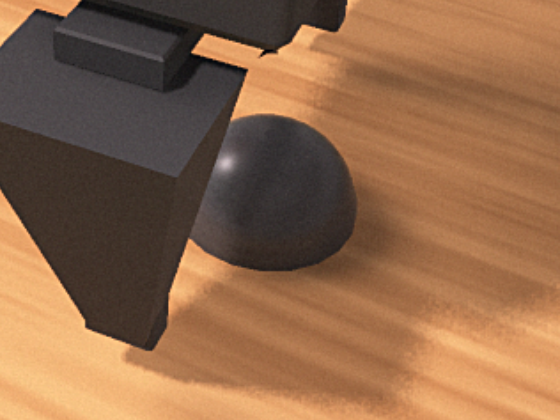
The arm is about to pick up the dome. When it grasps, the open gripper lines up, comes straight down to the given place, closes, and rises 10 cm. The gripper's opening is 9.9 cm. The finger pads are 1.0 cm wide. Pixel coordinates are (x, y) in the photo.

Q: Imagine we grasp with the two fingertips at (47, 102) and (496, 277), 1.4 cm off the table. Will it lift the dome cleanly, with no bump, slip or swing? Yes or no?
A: No
